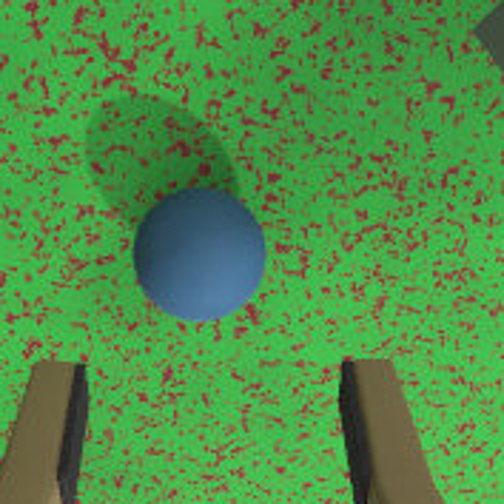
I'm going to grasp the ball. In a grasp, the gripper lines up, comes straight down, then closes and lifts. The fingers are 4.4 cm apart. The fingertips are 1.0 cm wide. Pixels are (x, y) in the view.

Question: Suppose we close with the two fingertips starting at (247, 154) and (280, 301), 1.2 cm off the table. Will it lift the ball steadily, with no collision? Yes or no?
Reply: No
